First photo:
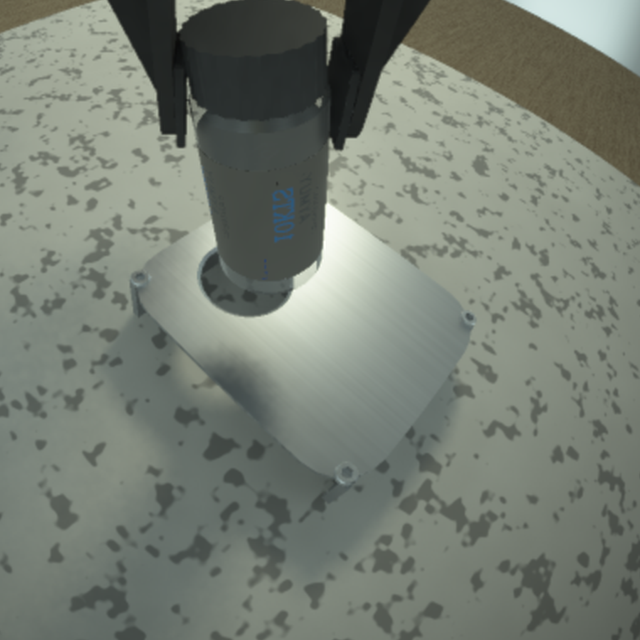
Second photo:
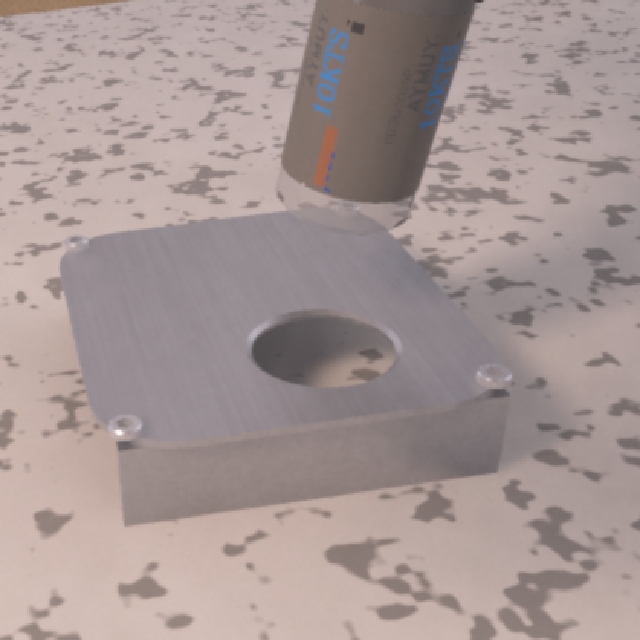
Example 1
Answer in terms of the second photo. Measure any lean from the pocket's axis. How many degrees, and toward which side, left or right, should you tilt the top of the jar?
11 degrees, left
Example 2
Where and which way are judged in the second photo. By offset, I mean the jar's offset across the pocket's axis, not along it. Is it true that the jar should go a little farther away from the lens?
No
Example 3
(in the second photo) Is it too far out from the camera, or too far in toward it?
Too far out from the camera, 12.7 mm.
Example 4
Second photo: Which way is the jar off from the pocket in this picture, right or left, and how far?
Right, 1.9 mm
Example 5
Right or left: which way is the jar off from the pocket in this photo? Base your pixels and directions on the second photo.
It's off to the right.
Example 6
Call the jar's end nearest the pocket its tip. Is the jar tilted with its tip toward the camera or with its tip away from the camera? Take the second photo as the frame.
It's tilted 2° with its tip away from the camera.
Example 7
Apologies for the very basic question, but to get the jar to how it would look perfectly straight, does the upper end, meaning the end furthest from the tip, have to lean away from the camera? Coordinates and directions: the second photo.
Yes
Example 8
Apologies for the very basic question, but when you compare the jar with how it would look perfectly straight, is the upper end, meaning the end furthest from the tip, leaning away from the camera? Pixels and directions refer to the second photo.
No
